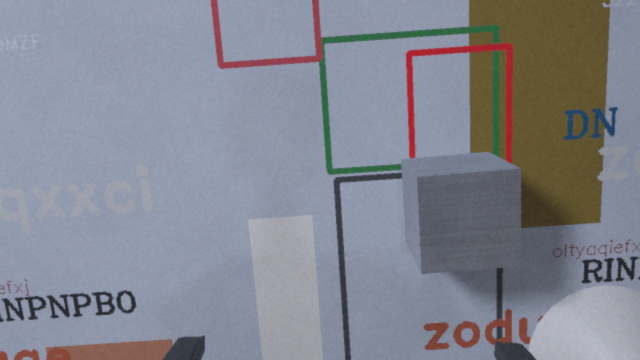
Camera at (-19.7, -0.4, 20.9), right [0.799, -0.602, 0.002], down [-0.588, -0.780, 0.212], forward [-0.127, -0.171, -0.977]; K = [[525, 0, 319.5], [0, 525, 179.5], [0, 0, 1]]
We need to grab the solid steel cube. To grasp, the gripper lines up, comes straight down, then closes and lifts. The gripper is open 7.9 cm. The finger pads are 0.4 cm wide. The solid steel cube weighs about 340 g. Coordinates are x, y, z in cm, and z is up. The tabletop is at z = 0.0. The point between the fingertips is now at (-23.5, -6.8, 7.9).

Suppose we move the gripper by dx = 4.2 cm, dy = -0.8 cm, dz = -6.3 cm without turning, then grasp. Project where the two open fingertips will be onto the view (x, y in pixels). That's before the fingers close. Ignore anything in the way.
(338, 212) and (544, 217)

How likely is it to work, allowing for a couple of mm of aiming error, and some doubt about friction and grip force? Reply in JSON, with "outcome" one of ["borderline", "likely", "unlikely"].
{"outcome": "likely"}
